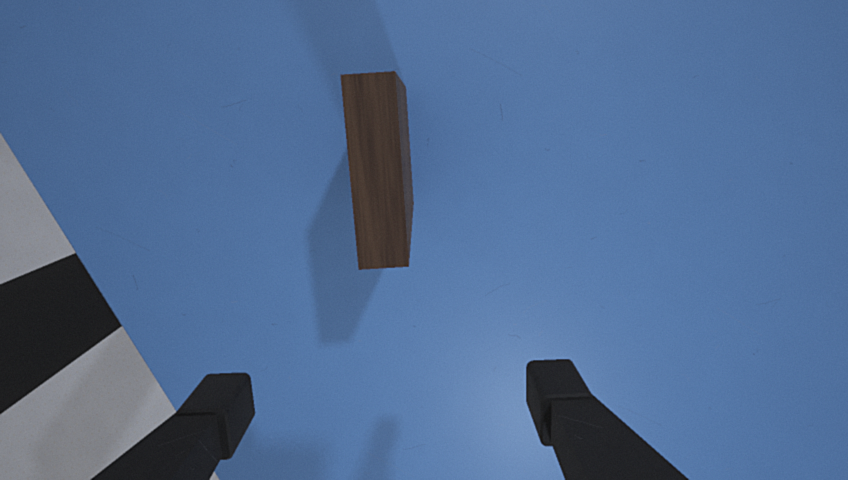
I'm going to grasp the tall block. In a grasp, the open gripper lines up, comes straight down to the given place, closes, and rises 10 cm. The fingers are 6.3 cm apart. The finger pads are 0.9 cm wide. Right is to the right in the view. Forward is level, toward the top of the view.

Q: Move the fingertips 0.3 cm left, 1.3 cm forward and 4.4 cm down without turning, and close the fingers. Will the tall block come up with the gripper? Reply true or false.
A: false

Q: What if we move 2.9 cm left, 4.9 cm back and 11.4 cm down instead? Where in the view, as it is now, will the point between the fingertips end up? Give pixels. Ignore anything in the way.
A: [342, 361]
